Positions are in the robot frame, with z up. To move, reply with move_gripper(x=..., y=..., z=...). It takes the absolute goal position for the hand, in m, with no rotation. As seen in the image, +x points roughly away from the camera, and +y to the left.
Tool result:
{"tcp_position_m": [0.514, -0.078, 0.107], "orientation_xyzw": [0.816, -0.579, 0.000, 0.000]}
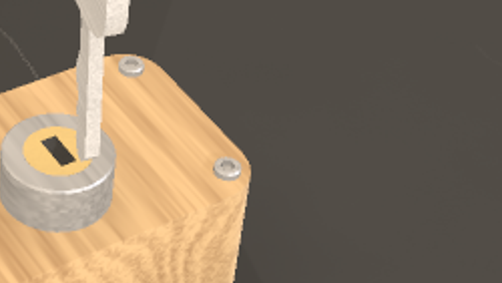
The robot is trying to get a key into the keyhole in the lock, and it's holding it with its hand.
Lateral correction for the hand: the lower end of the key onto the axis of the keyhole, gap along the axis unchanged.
move_gripper(x=0.523, y=-0.073, z=0.107)
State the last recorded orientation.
[0.816, -0.579, 0.000, 0.000]
